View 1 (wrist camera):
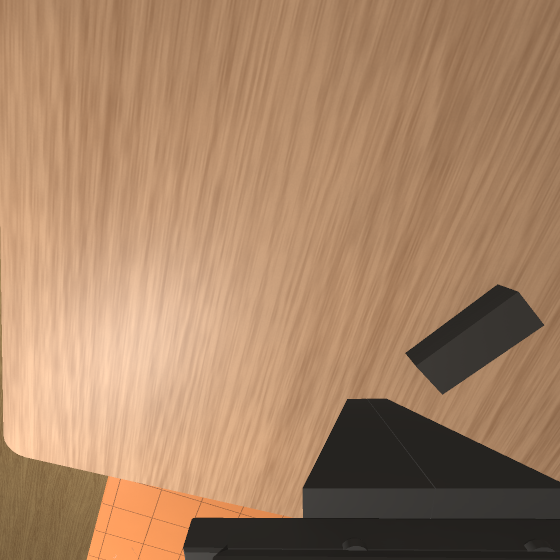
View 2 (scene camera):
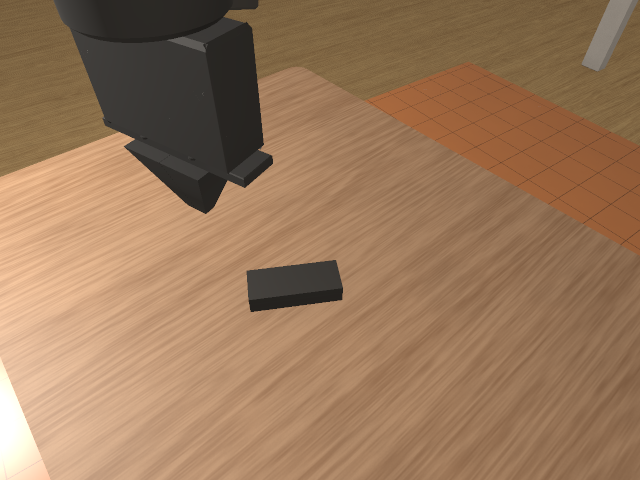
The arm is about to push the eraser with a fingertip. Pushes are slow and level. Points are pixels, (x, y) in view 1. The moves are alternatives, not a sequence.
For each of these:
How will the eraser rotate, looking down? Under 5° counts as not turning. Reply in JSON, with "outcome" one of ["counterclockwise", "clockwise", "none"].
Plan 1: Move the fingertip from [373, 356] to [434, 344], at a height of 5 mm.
{"outcome": "counterclockwise"}
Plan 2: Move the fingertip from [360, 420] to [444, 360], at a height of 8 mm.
{"outcome": "none"}
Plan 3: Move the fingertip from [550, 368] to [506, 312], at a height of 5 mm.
{"outcome": "counterclockwise"}
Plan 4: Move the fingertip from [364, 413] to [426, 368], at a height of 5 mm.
{"outcome": "none"}
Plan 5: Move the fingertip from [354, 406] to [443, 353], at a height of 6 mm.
{"outcome": "none"}
